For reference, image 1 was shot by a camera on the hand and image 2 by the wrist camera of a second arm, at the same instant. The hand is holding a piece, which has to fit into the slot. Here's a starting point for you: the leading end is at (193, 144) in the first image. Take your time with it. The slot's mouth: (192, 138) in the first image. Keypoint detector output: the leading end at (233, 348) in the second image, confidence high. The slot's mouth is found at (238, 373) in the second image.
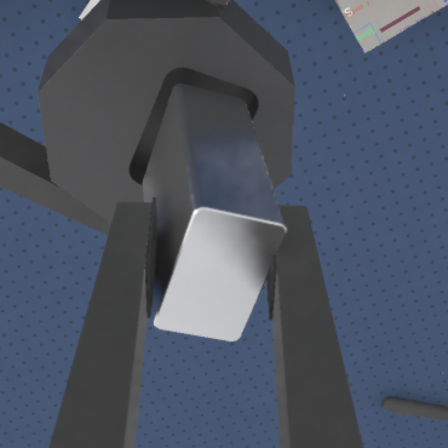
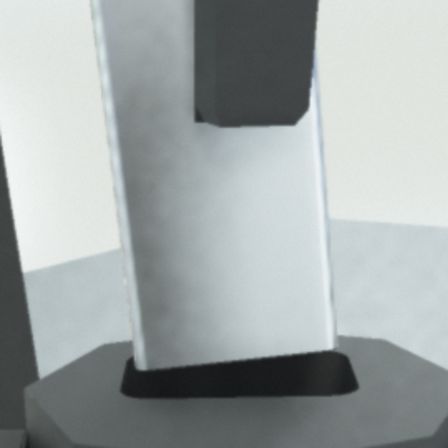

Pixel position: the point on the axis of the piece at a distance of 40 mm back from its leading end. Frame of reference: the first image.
(215, 260)

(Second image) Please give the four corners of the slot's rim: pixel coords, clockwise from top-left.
(128, 353), (345, 349), (363, 395), (117, 399)

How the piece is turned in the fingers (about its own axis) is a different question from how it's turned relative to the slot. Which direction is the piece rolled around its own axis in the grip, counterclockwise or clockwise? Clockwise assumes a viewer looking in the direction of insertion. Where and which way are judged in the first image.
clockwise

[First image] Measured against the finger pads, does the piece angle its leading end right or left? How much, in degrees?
left, 7°

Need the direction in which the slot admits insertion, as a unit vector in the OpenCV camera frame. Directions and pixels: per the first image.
[-0.03, -0.61, 0.79]

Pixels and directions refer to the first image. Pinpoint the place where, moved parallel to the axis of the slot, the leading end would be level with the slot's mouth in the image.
(193, 136)

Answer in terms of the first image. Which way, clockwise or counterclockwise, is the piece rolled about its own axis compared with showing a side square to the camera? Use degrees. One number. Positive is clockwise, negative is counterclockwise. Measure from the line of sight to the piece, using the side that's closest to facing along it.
+27

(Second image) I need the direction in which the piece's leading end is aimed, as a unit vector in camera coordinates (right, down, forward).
[0.09, 0.94, 0.32]

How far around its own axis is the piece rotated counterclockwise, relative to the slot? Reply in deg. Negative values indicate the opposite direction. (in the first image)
+3

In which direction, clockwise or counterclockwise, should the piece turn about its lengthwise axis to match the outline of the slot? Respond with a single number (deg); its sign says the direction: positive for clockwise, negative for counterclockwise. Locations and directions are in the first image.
+3

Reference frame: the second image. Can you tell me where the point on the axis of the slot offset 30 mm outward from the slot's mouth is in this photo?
(235, 129)

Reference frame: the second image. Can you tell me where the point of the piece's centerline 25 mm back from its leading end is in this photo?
(213, 144)

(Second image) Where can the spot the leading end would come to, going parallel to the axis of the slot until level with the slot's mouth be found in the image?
(234, 373)

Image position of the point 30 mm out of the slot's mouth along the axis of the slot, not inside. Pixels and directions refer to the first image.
(192, 225)

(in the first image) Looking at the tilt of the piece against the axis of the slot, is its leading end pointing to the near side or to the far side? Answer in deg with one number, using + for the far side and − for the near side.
+3

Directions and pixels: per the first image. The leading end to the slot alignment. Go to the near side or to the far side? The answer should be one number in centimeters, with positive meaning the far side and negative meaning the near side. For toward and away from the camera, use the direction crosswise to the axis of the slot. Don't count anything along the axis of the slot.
+0.05

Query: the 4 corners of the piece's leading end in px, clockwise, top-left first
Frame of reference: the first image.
(174, 81), (248, 99), (210, 202), (140, 187)

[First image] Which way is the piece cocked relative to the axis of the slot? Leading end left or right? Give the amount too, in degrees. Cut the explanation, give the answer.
left, 5°

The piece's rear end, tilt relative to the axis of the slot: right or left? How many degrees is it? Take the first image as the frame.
right, 5°

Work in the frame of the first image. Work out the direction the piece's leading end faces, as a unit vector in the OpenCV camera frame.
[-0.11, -0.56, 0.82]

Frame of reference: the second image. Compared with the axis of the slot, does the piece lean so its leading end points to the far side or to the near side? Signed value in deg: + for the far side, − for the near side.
-3
